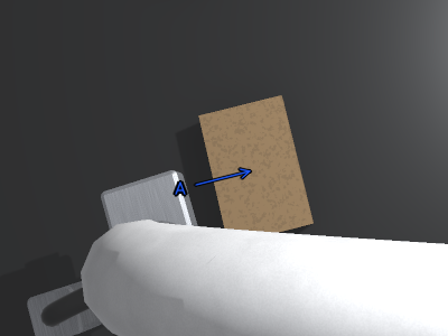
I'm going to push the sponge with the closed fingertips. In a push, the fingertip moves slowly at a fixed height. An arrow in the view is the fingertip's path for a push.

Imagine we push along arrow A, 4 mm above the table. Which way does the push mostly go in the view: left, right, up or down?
right

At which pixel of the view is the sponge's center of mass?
[256, 170]

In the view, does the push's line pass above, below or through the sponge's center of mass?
Through it

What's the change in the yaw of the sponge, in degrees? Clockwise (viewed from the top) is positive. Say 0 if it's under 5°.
0
